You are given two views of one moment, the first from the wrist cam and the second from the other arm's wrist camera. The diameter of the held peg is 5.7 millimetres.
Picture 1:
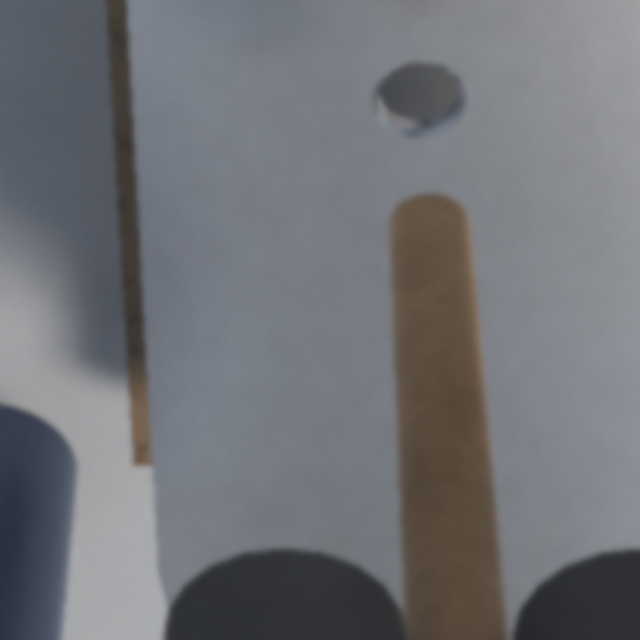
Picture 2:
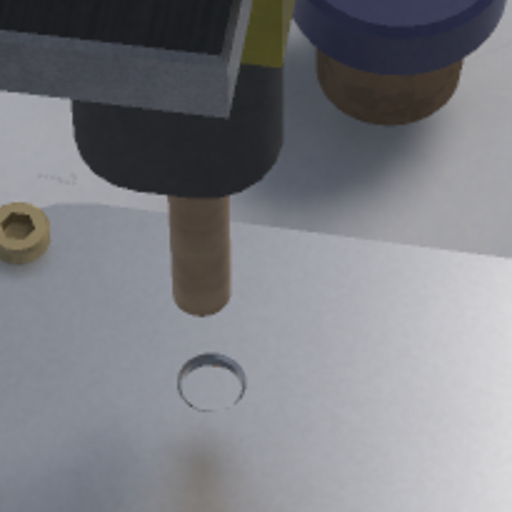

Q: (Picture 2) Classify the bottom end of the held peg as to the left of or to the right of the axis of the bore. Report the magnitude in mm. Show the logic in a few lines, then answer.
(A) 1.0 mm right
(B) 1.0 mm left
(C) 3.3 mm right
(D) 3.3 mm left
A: Tip at (202, 296), bore at (211, 382)
Gap along the axis ≈ 15.5 mm
Pushed straight in, it lands at (201, 380)
Its miss has a component of 9.8 px to the left
Scale that way ≈ 9.8 px/mm
Offset = 9.8 / 9.8 = 1.0 mm
Answer: B
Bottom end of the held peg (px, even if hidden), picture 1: (428, 219)
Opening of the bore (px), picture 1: (419, 99)
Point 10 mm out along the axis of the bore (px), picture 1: (424, 182)
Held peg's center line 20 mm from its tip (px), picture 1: (442, 420)
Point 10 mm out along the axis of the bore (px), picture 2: (212, 329)
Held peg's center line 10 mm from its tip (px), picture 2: (200, 237)
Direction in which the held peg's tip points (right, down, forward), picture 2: [0.05, 0.43, 0.90]
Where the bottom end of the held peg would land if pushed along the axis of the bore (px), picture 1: (420, 88)
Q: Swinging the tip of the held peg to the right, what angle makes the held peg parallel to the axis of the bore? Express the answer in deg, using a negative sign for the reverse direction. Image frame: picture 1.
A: 0
